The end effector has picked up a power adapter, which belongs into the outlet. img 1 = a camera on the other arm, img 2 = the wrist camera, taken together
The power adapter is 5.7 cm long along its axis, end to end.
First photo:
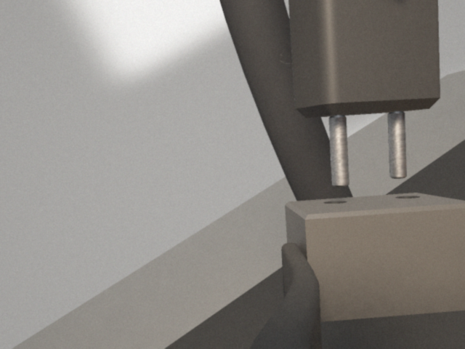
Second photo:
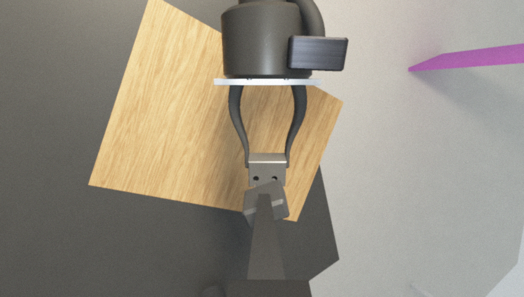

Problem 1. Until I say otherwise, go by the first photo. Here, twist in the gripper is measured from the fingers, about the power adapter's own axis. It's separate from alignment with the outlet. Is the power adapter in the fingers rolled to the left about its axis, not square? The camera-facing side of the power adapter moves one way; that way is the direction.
No

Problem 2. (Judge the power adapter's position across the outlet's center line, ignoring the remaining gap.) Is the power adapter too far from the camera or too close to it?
Too far from the camera, by 2.5 mm.

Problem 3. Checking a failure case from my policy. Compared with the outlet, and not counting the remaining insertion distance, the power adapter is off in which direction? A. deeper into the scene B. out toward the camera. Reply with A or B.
A

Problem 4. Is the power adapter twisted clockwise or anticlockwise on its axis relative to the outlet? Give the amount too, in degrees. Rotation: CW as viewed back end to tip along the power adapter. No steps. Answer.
Anticlockwise, 20.1 deg

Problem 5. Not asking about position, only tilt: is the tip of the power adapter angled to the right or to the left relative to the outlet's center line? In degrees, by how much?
Left, 0.6 deg

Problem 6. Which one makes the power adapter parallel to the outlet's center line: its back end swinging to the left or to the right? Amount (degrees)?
Left, 0.6 deg

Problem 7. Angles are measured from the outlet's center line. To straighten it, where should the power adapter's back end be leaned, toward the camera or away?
It should be leaned away from the camera.

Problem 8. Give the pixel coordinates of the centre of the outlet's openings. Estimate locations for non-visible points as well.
[371, 199]

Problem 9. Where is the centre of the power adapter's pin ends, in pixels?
[370, 181]

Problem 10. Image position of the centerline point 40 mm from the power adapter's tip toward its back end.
[364, 26]

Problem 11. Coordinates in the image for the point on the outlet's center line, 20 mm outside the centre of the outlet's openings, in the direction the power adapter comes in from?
[367, 122]

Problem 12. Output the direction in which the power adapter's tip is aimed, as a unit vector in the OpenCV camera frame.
[0.08, 0.99, 0.10]

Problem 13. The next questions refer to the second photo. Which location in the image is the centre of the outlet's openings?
[265, 178]

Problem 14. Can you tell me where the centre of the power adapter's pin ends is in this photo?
[264, 182]

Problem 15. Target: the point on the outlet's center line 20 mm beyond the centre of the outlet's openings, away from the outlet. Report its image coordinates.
[265, 189]

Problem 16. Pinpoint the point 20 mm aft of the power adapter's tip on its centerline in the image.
[264, 192]

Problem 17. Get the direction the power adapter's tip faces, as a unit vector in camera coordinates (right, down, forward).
[-0.01, -0.31, 0.95]

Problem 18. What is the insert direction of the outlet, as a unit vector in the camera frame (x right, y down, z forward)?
[0.00, -0.37, 0.93]

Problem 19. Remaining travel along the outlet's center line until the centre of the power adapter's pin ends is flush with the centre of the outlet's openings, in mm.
4.4 mm

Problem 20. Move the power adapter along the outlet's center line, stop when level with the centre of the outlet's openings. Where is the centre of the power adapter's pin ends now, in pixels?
[264, 180]

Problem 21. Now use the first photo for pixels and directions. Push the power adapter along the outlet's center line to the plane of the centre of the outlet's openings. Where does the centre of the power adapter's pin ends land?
[371, 198]

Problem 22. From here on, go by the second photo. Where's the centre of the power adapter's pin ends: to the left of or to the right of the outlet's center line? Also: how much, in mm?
Left, 0.9 mm
